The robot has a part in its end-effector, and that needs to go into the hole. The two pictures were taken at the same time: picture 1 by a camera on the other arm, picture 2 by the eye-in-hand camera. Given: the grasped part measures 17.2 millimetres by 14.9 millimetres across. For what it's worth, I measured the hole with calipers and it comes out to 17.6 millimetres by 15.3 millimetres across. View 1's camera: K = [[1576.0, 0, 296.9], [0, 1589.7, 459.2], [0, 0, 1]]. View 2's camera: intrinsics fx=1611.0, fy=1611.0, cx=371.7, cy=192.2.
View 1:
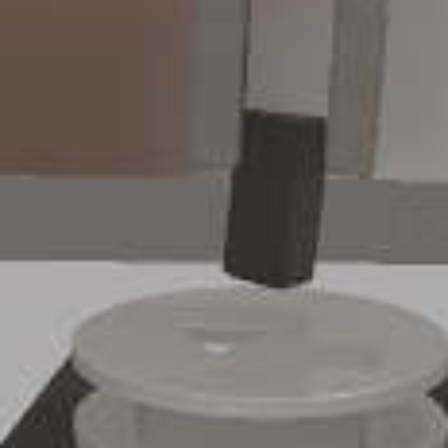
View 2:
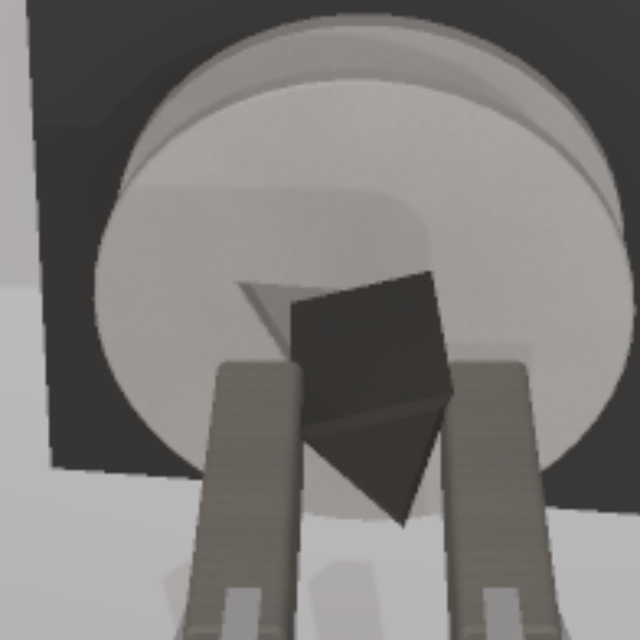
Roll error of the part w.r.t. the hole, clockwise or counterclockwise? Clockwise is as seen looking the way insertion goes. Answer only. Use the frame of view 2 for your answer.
counterclockwise

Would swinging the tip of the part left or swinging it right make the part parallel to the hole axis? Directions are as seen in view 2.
right

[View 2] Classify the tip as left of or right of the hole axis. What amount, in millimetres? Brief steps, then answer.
Tip at (370, 318), hole at (305, 321)
Gap along the axis ≈ 7.9 mm
Pushed straight in, it lands at (373, 280)
Its miss has a component of 62.6 px right
Scale that way ≈ 7.98 px/mm
Offset = 62.6 / 7.98 = 7.8 mm
Answer: right, 7.8 mm

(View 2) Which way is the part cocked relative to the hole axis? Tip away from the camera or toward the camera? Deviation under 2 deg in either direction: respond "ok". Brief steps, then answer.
Tip at (370, 318)
30 mm back along its center line: (383, 455)
If it were straight, that would be at (356, 488)
The difference has a component of 33.2 px toward the camera
At about 7.35 px/mm, that's 33.2 / 7.35 = 4.5 mm
Its rear end leans asin(4.5 / 30) = 9° that way, so its tip points away from the camera
Answer: away

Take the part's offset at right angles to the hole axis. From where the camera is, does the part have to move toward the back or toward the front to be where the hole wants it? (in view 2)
back

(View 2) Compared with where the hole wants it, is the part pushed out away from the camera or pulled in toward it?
Pulled in

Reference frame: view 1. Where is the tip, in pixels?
(272, 284)

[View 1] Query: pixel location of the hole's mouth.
(222, 335)

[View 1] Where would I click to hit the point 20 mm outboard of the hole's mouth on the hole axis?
(223, 224)

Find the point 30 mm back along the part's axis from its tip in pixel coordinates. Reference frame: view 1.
(291, 114)

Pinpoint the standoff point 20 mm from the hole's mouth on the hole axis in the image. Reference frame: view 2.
(291, 424)

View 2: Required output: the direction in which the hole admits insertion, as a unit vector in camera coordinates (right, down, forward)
[0.05, -0.52, 0.85]

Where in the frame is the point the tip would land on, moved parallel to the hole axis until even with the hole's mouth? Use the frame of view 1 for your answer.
(271, 326)
